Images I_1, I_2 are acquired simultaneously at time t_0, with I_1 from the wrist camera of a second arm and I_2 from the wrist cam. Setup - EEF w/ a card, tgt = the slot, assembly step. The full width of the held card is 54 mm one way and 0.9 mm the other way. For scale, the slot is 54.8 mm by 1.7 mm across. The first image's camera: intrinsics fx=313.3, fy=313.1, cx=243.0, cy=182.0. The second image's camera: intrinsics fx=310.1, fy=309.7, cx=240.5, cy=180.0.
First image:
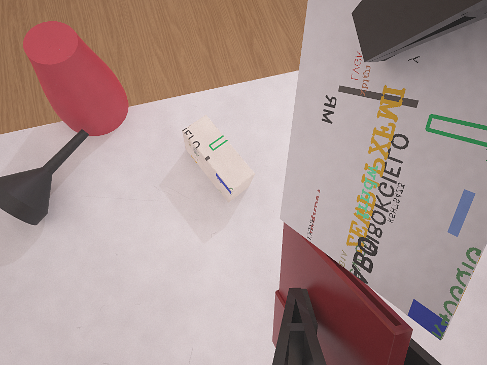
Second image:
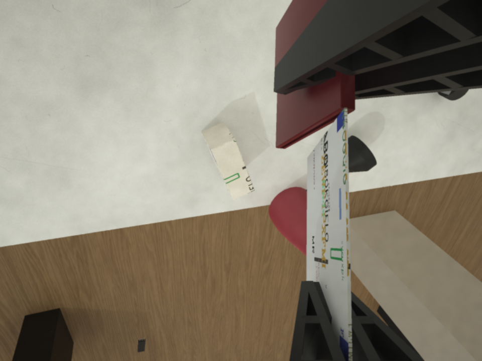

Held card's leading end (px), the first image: (341, 265)
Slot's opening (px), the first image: (331, 257)
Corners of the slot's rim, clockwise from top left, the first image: (290, 218), (294, 218), (399, 322), (393, 324)
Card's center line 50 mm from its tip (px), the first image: (388, 73)
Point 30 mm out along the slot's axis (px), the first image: (344, 163)
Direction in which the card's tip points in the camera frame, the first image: [-0.06, 0.91, 0.41]
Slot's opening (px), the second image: (306, 133)
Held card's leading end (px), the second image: (322, 138)
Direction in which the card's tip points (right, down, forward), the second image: [0.05, -0.98, 0.20]
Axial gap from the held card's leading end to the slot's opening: 3.6 mm
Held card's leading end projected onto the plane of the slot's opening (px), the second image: (322, 128)
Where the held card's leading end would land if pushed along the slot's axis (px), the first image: (340, 276)
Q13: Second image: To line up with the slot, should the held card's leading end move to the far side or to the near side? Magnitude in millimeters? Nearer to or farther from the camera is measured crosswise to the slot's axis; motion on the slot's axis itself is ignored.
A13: Far side, 6.3 mm
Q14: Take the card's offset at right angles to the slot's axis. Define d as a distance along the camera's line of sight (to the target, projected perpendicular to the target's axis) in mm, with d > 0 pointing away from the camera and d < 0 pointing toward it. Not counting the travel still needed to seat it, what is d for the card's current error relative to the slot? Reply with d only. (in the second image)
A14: -6.3
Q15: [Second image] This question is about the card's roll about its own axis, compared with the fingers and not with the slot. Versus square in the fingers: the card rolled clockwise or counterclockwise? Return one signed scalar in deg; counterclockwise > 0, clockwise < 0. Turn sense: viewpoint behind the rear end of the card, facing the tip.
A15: 0.0
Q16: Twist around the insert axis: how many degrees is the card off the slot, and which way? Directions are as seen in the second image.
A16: 14.6°, counterclockwise
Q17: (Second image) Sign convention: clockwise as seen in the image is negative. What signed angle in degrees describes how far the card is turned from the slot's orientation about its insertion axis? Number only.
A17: 14.6
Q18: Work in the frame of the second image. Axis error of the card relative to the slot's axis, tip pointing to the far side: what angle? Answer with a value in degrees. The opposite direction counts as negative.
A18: +4.4
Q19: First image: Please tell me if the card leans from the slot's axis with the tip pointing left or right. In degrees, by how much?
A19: Left, 3.8°
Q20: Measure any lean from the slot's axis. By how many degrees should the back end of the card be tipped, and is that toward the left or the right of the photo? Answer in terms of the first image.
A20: 3.8°, toward the left.
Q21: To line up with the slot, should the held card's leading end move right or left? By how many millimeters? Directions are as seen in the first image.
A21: Left, 3.0 mm
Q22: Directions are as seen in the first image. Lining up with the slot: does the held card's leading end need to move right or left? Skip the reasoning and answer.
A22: Left
